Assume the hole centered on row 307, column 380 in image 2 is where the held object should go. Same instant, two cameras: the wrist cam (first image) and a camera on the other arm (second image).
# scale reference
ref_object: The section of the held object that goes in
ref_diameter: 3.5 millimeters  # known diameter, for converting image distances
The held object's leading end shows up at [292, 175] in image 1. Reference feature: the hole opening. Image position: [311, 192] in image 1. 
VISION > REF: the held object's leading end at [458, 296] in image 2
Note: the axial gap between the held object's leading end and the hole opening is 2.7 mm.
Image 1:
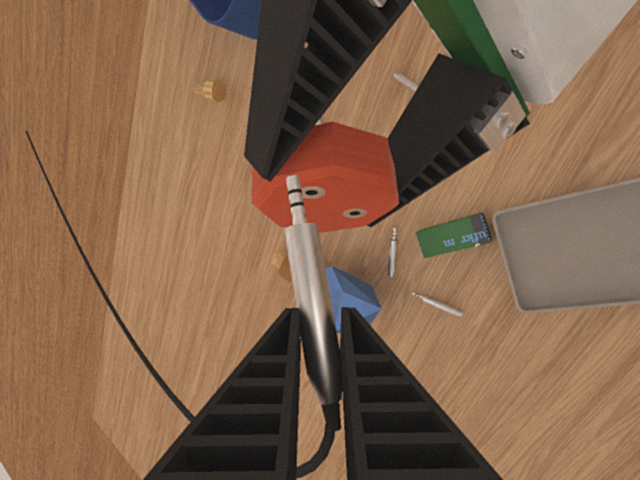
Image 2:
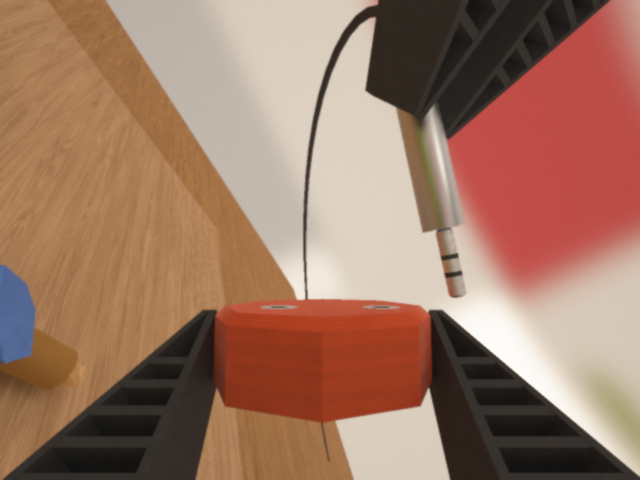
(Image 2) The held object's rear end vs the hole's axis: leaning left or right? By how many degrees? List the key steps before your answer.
Tip at [458, 296]
30 mm back along its center line: [427, 153]
If it were straight, that would be at [452, 151]
The difference has a component of 26.5 px left
At about 5.03 px/mm, that's 26.5 / 5.03 = 5.3 mm
Its rear end leans asin(5.3 / 30) = 10° that way, so its tip points right
Answer: 10° left
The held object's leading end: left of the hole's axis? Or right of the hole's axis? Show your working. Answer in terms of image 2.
Tip at [458, 296], hole at [380, 307]
Gap along the axis ≈ 2.7 mm
Pushed straight in, it lands at [458, 310]
Its miss has a component of 77.7 px right
Scale that way ≈ 4.94 px/mm
Offset = 77.7 / 4.94 = 15.7 mm
Answer: Right
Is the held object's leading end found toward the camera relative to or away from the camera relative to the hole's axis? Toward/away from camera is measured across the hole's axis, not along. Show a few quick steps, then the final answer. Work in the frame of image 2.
Image 2: tip at [458, 296], hole at [380, 307]
Image 1: tip at [292, 175], hole at [311, 192]
Let g be the gap along the axis, d the offset away from image 2's camera, and s the offset to the right in image 2
s ≈ 15.7 mm
In image 2 it looks 2.3 mm out along the axis: 1.0 g + 0.09 d - 0.01 s = 2.3
In image 1 it looks -4.8 mm across the axis (right is positive): -0.89 d - 0.45 s = -4.8
Solving: g = 2.7 mm, d = -2.5 mm
Answer: Toward
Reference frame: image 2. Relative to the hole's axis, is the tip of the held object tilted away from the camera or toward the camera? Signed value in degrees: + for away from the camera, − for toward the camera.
4
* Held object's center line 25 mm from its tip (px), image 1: [308, 271]
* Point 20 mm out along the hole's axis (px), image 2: [379, 216]
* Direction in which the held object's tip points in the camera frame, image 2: [0.19, 0.98, -0.08]
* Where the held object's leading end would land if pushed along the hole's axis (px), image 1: [292, 166]
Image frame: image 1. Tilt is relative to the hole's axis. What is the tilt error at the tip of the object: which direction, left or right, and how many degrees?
Left, 8°
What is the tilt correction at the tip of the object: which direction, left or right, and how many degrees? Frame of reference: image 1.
Right, 8°
